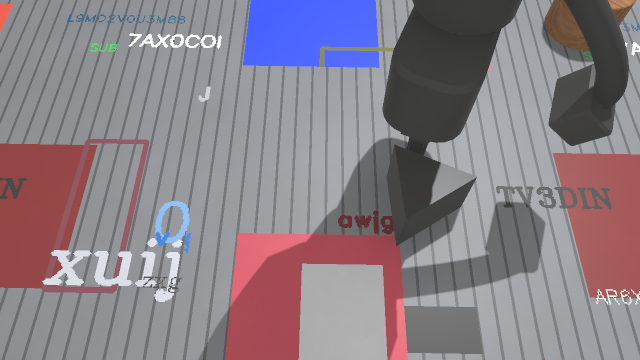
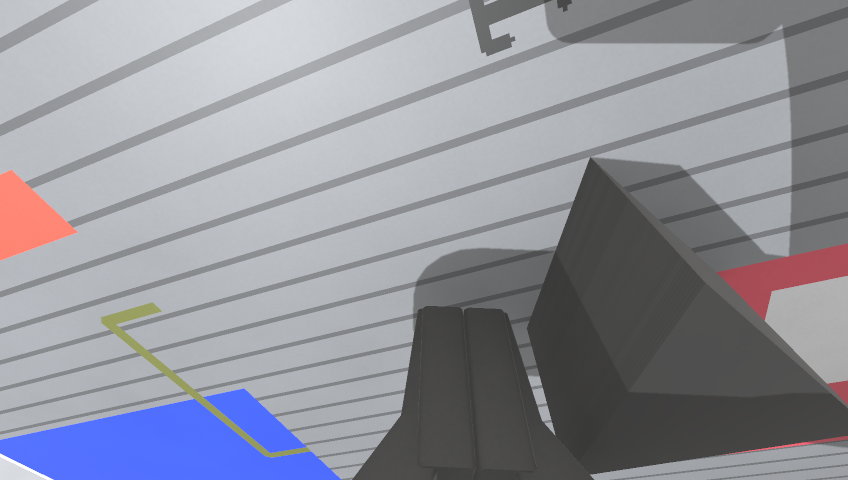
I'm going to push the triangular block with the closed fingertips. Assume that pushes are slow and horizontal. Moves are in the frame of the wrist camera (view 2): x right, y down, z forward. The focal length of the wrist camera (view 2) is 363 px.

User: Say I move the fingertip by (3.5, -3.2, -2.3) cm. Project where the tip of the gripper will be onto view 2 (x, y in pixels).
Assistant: (665, 180)

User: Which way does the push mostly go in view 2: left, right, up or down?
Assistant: right

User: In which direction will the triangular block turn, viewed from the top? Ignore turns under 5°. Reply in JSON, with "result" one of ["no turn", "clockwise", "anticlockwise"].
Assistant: {"result": "clockwise"}

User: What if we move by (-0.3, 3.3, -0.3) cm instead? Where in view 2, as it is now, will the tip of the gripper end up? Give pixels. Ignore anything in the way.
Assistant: (450, 465)

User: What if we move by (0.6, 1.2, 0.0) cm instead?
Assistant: (487, 370)

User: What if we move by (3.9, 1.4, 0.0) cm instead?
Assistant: (618, 379)

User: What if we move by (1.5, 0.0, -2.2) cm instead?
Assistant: (555, 350)
